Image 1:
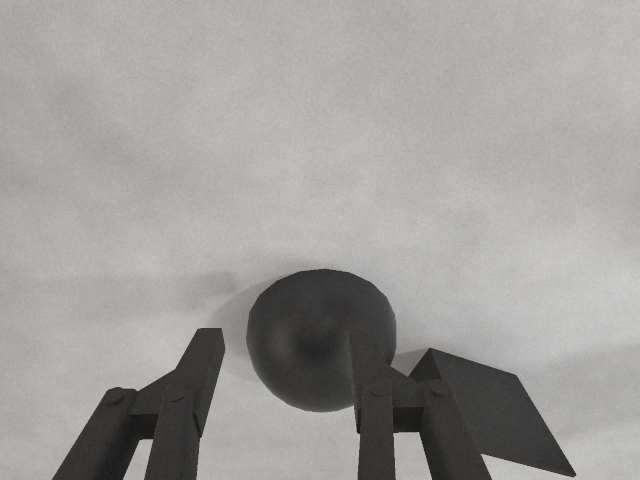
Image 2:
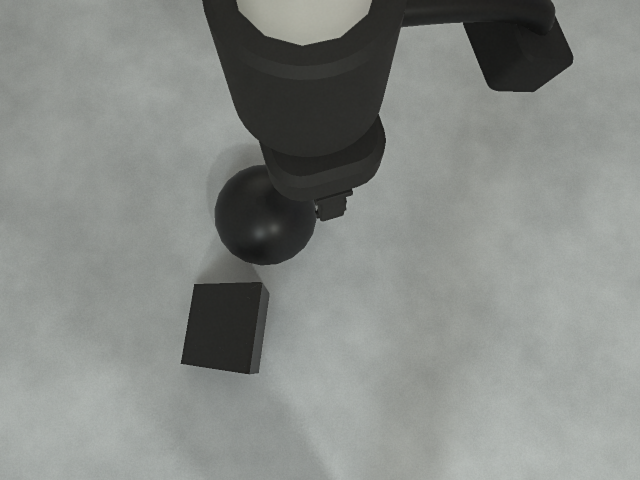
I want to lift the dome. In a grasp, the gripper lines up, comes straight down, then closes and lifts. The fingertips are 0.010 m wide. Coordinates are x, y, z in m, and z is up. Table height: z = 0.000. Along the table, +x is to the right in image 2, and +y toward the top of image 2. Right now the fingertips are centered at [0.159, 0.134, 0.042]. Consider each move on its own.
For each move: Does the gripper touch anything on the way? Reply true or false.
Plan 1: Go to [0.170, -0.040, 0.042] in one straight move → false
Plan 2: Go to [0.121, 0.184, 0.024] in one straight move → false
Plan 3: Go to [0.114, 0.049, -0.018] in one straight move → true
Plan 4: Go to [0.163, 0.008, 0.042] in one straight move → false
